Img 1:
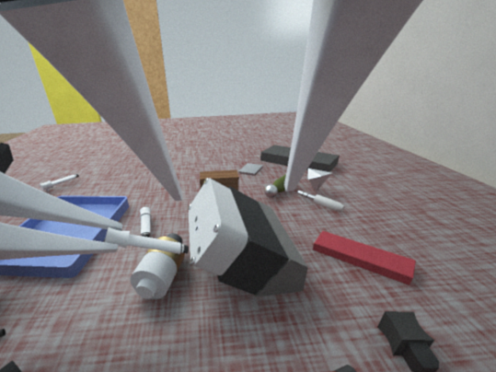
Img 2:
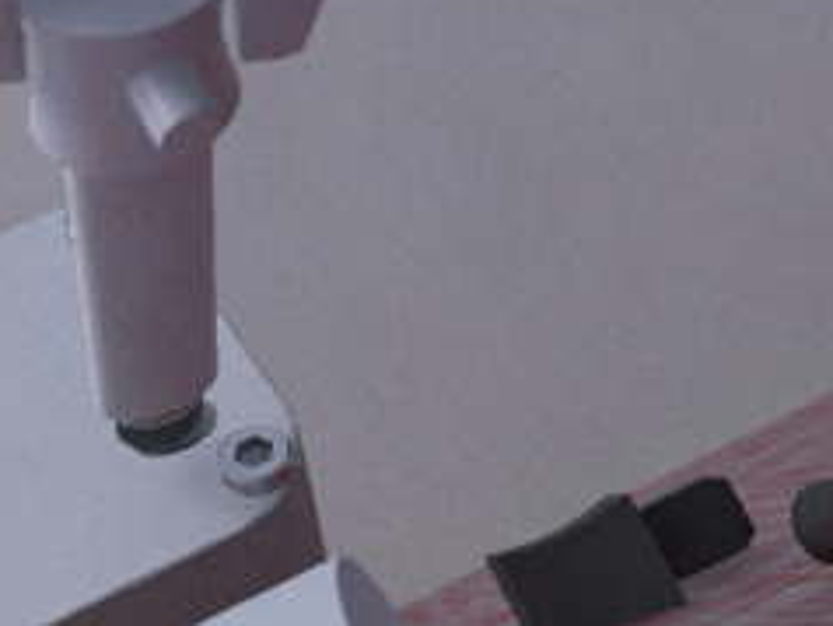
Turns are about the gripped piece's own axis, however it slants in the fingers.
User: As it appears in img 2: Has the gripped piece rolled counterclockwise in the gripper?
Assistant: Yes
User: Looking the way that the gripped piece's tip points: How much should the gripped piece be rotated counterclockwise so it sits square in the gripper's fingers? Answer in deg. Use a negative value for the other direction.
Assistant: -20
